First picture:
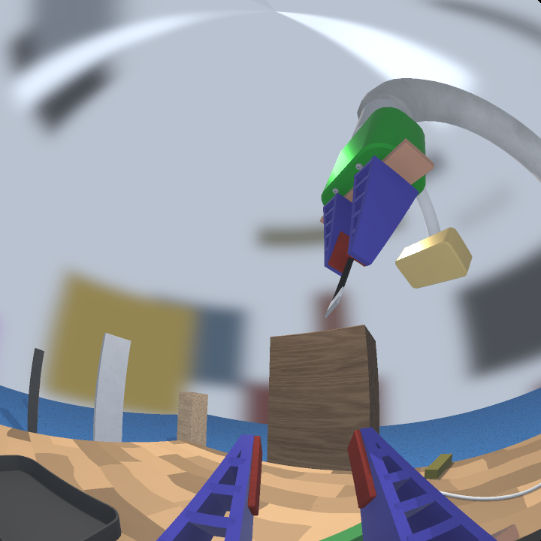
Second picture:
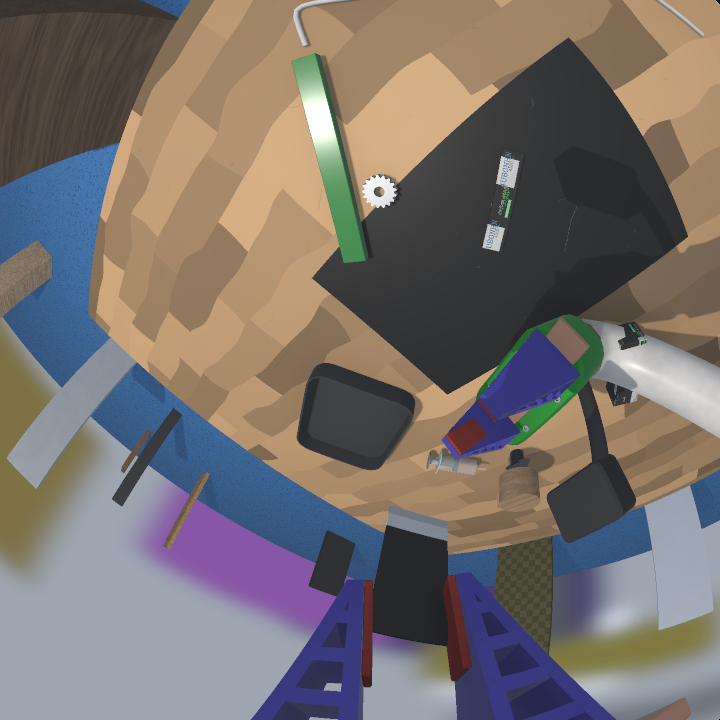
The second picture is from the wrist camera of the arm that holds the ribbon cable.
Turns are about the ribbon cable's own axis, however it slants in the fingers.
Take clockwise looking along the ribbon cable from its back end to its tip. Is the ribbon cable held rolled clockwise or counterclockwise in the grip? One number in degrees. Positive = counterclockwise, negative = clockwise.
-18
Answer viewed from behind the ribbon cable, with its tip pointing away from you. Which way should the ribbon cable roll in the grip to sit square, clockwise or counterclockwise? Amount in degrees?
Counterclockwise, 18°
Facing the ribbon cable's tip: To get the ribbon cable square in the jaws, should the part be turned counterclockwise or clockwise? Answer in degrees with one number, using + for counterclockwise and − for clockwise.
-18
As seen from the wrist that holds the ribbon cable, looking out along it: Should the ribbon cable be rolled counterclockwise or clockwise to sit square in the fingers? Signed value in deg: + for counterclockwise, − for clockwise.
18
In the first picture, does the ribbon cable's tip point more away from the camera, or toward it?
Toward
